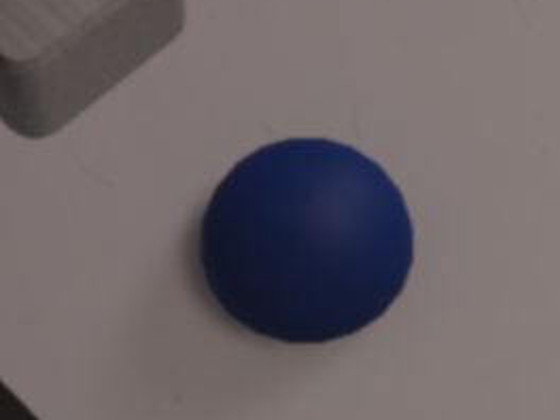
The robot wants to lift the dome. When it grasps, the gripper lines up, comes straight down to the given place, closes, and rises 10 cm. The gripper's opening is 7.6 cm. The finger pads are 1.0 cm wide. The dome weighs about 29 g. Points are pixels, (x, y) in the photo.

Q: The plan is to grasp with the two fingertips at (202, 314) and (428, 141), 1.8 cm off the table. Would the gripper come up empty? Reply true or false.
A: true
